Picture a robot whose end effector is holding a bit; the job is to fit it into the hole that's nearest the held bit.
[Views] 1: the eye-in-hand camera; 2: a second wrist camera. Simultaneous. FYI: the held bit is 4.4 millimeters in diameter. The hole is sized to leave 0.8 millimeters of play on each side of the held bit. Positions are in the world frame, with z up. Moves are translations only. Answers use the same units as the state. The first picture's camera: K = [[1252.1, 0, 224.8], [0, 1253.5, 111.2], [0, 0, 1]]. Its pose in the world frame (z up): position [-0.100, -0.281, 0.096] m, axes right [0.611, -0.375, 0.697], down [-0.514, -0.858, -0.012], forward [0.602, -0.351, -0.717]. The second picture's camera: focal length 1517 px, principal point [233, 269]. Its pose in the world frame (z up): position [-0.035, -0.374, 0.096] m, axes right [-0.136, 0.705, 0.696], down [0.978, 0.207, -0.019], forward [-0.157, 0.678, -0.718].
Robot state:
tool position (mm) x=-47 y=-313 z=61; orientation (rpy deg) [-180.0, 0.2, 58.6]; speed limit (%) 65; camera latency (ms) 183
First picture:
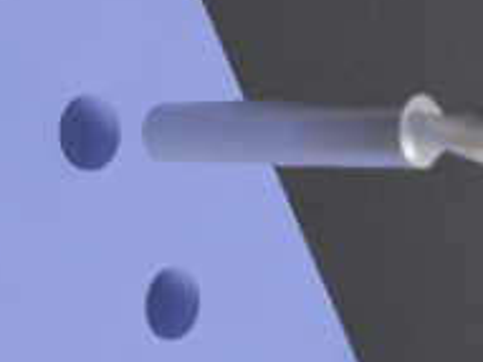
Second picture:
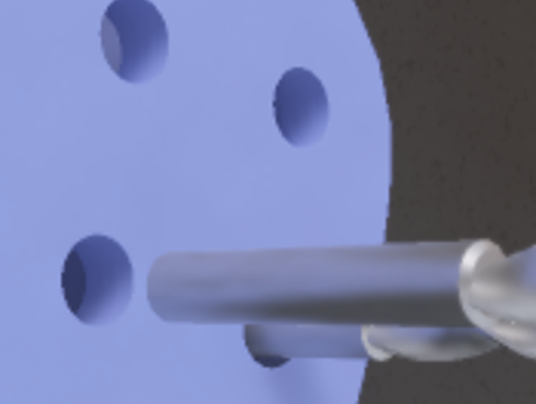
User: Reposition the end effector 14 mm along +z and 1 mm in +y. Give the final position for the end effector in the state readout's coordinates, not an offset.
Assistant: x=-47 y=-312 z=75

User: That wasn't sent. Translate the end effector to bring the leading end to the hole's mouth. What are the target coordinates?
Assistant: x=-48 y=-313 z=53
